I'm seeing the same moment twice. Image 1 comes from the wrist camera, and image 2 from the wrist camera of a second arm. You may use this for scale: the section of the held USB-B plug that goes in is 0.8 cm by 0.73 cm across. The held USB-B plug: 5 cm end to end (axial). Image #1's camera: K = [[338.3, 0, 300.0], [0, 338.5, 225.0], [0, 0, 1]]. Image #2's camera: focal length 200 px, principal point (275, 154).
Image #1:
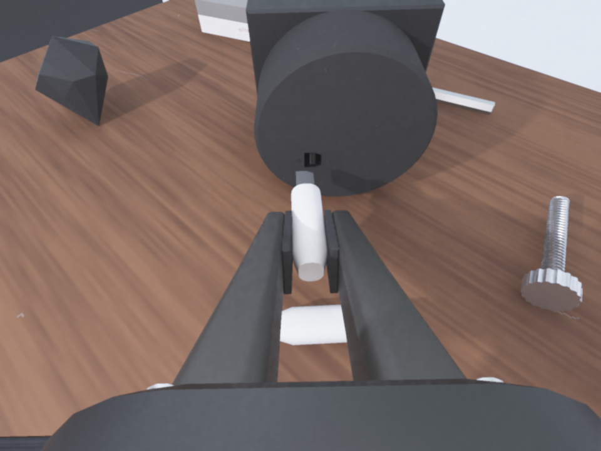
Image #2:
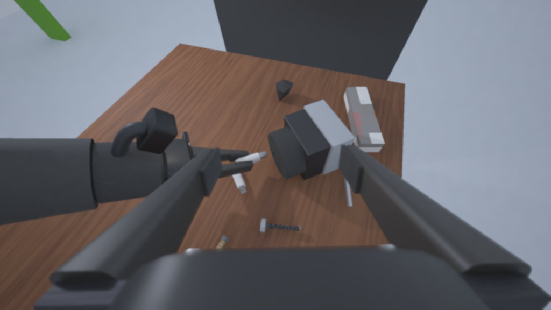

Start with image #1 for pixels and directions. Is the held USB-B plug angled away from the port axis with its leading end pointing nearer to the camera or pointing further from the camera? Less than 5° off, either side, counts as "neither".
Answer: further
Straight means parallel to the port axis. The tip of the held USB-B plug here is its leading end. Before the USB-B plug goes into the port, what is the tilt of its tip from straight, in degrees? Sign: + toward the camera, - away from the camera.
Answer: -8°
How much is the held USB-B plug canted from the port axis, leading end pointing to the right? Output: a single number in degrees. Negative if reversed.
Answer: -2
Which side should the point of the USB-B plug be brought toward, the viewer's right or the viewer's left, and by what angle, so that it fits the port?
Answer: The viewer's right, 2°
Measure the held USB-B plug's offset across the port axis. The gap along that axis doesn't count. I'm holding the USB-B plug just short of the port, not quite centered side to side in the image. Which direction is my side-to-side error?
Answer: Leftward.
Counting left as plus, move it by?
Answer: -3.9 mm
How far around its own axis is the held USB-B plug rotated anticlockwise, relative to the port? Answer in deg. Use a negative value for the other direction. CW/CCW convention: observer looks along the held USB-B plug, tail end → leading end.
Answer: 0
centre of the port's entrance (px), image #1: (312, 160)
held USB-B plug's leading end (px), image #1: (304, 178)
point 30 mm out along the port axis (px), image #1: (315, 212)
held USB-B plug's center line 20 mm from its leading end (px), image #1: (306, 209)
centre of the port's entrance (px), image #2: (273, 153)
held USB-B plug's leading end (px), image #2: (265, 154)
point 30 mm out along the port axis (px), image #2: (256, 160)
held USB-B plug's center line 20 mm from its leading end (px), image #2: (254, 158)
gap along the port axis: 11.9 mm
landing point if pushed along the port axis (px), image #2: (272, 151)
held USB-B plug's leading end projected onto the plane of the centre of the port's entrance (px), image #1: (304, 159)
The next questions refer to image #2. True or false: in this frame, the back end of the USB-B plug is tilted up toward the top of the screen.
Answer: True
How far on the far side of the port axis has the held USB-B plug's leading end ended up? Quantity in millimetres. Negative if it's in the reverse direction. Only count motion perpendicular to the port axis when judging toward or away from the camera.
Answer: 1.6
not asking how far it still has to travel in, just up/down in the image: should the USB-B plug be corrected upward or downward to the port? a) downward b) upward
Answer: a
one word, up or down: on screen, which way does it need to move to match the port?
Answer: down
